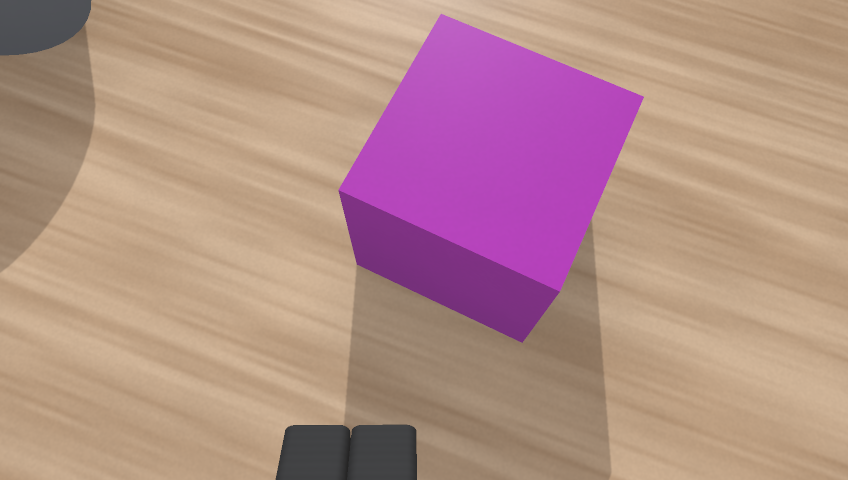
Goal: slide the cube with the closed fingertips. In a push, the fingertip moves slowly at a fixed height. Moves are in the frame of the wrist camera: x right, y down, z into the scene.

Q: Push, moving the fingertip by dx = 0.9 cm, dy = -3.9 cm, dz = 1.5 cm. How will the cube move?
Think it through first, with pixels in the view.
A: The push goes from [352, 446] to [409, 212].
In the view, it goes mostly up.
The center of mass is at [484, 189]. Projected to the push's height, it's at [487, 176].
The push's line passes left of the center of mass.
Pushing up, left of the center of mass, turns it clockwise.
Answer: It slides, and turns clockwise by about 10° (seen from above).
